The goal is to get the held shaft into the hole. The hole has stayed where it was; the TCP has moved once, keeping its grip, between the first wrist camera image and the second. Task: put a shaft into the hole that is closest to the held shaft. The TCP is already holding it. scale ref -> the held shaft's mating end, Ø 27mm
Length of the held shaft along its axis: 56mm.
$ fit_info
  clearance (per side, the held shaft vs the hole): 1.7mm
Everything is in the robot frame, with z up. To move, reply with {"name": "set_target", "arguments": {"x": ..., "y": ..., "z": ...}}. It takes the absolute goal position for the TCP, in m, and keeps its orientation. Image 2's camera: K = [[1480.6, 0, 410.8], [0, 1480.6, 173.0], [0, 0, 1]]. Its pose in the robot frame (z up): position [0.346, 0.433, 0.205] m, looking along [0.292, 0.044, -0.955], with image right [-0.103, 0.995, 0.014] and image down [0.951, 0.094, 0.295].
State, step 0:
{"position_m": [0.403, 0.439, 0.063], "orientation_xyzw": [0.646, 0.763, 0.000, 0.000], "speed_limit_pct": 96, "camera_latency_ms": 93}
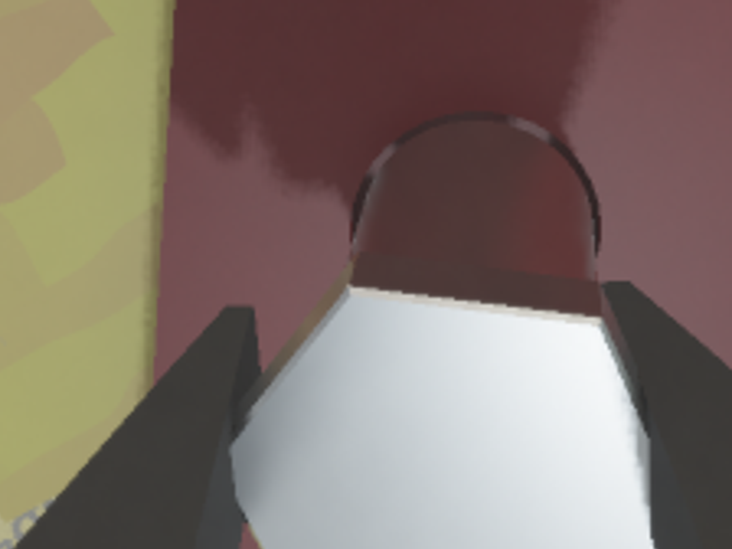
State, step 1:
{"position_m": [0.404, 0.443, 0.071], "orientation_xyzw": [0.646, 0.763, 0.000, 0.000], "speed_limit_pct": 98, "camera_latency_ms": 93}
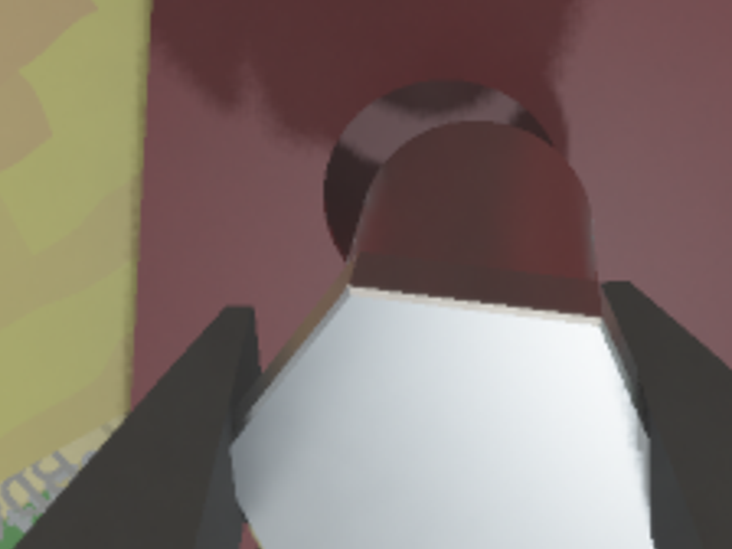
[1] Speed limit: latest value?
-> 98%
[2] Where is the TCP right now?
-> [0.404, 0.443, 0.071]
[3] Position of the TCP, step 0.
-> [0.403, 0.439, 0.063]
